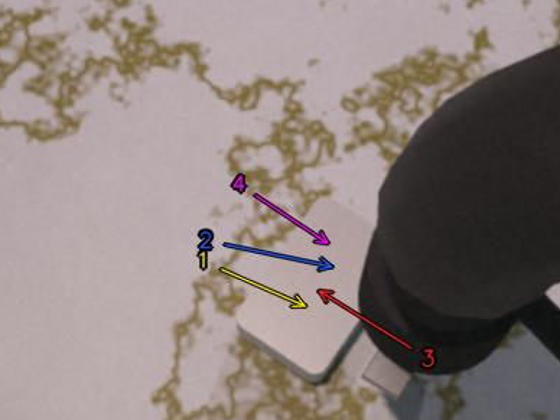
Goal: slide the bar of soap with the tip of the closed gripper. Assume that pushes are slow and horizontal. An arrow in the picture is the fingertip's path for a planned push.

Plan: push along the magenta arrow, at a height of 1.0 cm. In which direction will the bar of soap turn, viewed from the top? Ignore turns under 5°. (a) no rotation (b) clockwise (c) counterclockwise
b
